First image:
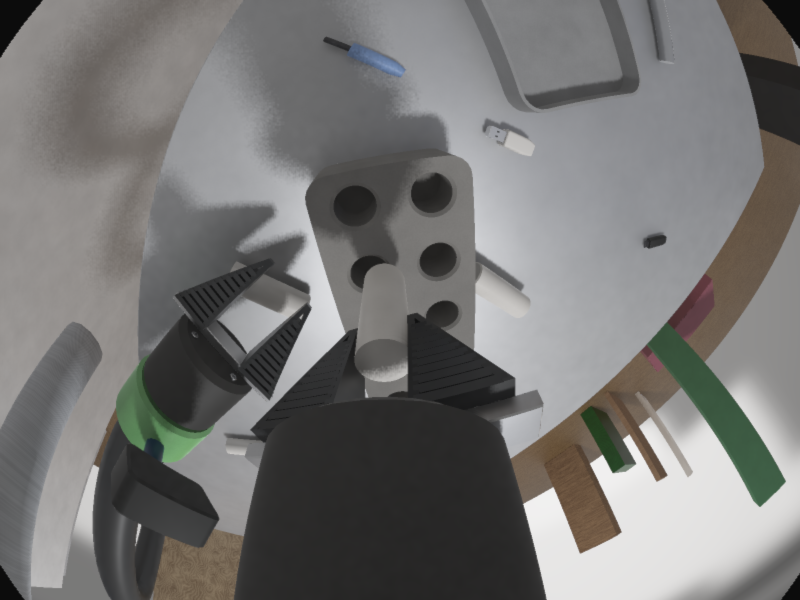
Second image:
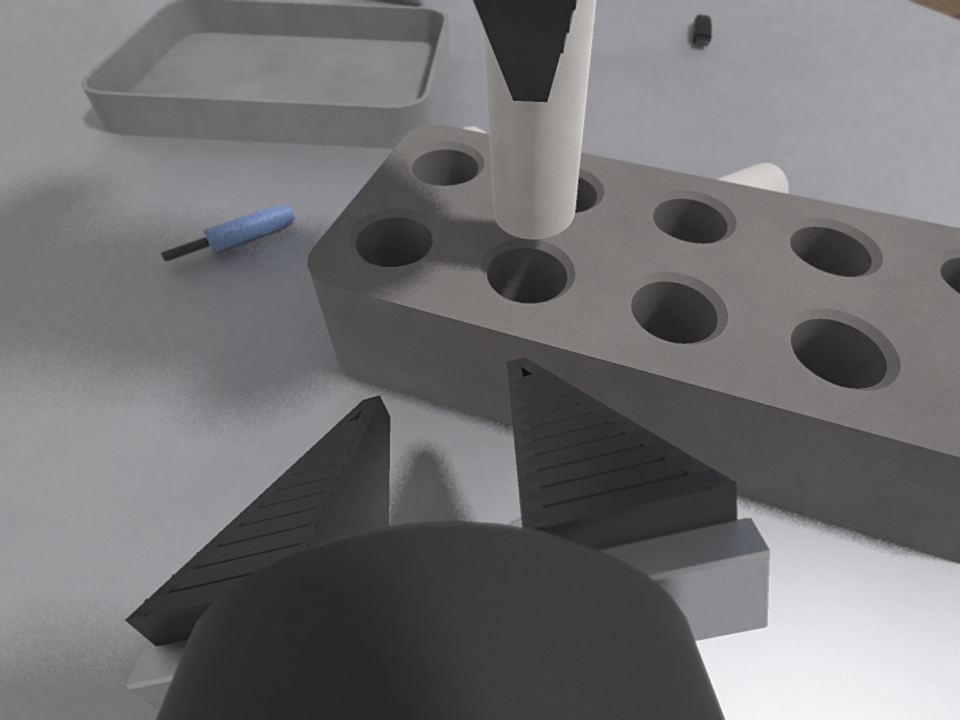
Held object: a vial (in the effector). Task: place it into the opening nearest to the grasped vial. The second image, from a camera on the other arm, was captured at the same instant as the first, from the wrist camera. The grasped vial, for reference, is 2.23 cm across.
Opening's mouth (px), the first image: (369, 274)
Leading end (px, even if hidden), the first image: (384, 281)
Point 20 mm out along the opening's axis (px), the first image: (371, 292)
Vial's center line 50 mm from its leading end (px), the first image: (384, 338)
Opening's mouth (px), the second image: (527, 269)
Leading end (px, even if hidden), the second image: (534, 213)
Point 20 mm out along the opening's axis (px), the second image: (534, 211)
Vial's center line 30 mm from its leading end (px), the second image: (536, 112)
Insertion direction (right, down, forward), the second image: [-0.01, 0.61, 0.79]
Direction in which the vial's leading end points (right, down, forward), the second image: [0.07, 0.56, 0.83]
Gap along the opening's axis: 13.4 mm
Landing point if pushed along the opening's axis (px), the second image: (529, 251)
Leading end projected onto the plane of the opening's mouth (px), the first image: (382, 269)
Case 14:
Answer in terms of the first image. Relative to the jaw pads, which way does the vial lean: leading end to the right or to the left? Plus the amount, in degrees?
0°
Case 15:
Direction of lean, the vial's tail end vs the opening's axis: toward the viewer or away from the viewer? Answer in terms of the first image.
Toward
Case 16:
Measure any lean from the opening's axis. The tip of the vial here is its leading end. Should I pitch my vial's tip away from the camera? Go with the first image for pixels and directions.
No.
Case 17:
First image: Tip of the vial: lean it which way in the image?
Left
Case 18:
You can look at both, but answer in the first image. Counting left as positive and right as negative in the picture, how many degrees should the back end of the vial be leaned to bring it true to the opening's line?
-5°
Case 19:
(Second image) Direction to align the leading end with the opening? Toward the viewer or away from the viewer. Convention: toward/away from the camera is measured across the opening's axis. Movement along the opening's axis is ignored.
Toward
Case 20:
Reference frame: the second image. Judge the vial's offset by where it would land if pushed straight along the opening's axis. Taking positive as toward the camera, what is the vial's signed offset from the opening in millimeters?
-8.0 mm
